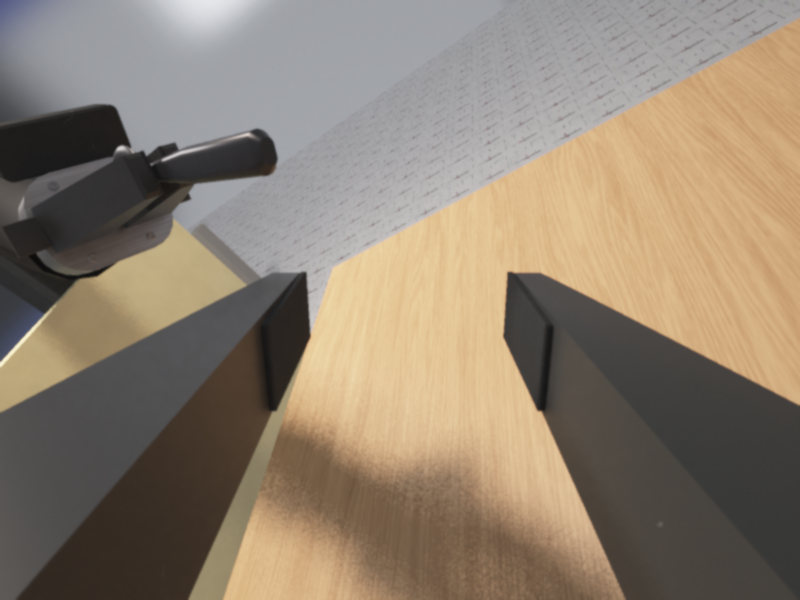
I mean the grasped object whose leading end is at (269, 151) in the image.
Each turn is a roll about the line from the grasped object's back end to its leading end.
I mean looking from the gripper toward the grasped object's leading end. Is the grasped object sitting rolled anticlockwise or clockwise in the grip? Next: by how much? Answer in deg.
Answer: Anticlockwise, 6°
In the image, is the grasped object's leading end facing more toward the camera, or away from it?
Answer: Toward
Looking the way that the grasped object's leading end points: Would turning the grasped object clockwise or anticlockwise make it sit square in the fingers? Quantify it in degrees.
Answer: Clockwise, 6°
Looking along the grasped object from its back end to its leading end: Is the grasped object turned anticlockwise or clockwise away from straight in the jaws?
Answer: Anticlockwise
